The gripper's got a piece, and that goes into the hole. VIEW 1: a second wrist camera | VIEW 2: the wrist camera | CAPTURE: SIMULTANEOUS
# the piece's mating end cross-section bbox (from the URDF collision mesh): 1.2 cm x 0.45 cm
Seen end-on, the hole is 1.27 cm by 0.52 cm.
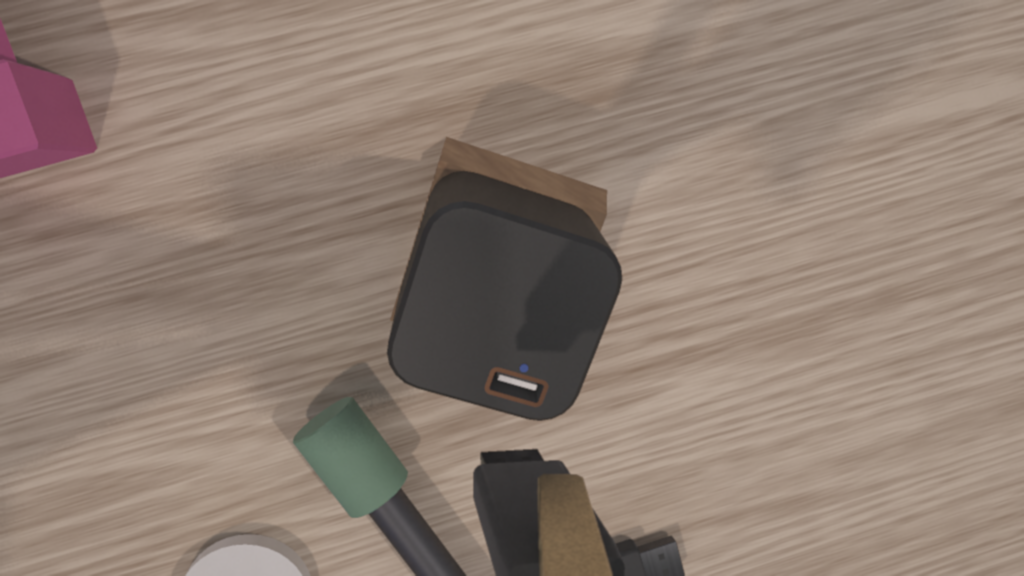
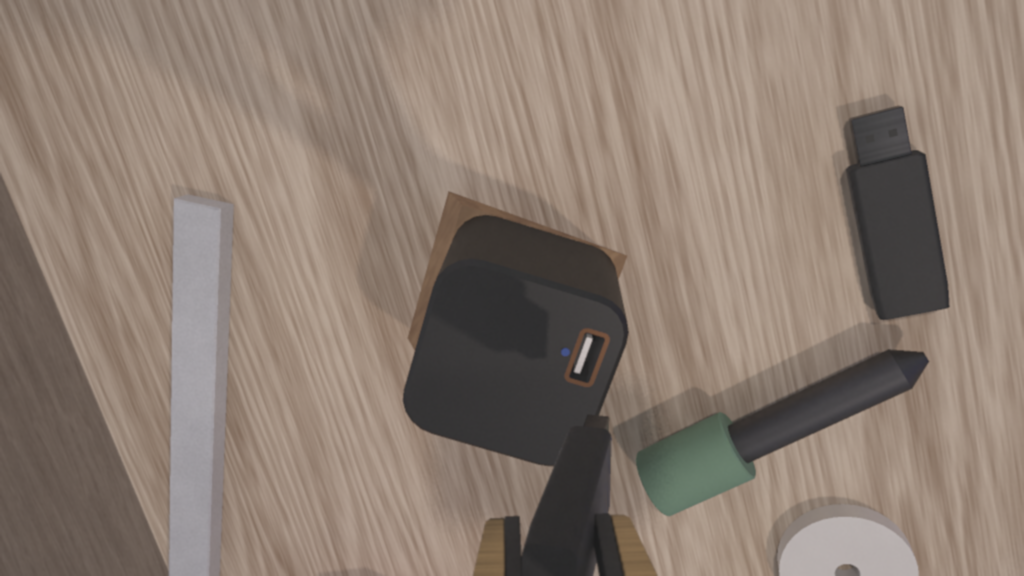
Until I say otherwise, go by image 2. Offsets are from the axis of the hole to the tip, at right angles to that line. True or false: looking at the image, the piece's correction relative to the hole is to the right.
False
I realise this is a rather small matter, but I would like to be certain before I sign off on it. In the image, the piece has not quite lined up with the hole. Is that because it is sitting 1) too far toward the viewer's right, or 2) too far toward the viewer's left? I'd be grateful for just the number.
1
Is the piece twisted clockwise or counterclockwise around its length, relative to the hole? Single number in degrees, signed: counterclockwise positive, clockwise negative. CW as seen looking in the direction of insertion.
18
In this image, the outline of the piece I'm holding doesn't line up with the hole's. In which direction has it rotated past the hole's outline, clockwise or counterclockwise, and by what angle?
Counterclockwise, 18°.
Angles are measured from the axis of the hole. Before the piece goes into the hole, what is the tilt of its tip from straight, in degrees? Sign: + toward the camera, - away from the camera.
-7°
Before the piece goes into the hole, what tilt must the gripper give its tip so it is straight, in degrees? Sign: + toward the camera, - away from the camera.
+7°
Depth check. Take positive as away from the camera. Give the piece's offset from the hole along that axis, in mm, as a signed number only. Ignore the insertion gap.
+3.7
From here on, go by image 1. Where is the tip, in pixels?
(509, 460)
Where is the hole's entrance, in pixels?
(516, 387)
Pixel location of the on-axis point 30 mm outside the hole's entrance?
(526, 449)
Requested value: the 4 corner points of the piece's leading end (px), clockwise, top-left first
(480, 451), (537, 447), (537, 469), (480, 472)
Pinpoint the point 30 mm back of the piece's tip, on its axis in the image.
(537, 521)
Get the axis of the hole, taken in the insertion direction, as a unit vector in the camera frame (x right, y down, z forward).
[-0.06, -0.31, 0.95]
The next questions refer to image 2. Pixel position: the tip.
(597, 442)
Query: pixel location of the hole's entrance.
(586, 358)
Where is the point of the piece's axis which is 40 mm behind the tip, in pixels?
(563, 550)
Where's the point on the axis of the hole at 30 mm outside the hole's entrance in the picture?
(592, 420)
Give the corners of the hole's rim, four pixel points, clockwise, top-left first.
(585, 331), (605, 337), (588, 383), (568, 377)
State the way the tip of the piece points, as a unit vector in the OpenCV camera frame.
[0.23, -0.24, 0.94]
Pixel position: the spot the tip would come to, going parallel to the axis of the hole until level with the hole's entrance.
(591, 371)
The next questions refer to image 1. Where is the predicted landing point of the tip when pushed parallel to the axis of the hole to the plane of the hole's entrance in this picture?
(501, 391)
